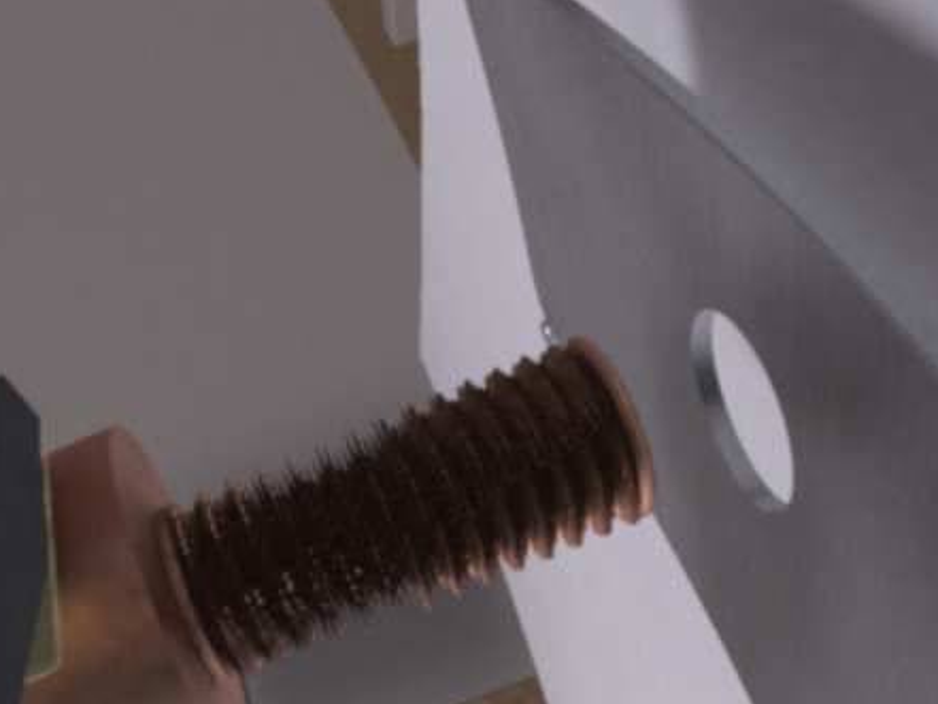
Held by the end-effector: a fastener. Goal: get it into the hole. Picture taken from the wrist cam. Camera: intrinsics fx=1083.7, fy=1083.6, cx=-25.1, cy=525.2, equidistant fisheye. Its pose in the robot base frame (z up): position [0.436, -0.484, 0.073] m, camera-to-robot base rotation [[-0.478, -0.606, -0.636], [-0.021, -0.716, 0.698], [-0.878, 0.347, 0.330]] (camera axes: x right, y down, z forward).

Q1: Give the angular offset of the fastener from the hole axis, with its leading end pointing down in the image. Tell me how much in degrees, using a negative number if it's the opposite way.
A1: -1
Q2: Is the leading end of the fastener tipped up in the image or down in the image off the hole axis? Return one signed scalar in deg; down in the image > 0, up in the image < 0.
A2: -1
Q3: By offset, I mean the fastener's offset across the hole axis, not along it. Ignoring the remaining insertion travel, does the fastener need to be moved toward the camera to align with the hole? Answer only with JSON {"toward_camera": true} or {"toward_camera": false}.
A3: {"toward_camera": true}
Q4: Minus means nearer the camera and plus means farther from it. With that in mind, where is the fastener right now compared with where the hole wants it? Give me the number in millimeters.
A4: +5 mm
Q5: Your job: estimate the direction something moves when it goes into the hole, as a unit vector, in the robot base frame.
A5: [0.00, 0.00, -1.00]
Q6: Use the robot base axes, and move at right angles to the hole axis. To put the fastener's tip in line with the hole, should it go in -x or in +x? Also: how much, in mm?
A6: +x, 1 mm
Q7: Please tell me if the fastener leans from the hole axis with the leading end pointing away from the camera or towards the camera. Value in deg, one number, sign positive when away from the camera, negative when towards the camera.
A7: +1
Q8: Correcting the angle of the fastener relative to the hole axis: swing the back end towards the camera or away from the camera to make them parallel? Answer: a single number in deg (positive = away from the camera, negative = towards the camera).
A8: +1
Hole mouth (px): (740, 412)
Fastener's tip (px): (615, 424)
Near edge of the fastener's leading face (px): (637, 413)
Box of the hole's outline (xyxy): [691, 309, 792, 514]
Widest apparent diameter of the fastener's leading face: 183 px
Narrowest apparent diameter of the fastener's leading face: 46 px
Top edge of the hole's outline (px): (700, 311)
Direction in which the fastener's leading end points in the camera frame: [0.88, -0.37, -0.31]
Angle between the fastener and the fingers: 88 degrees
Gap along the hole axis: 12 mm
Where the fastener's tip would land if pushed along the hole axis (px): (713, 384)
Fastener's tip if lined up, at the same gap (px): (638, 454)
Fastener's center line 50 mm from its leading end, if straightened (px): (160, 598)
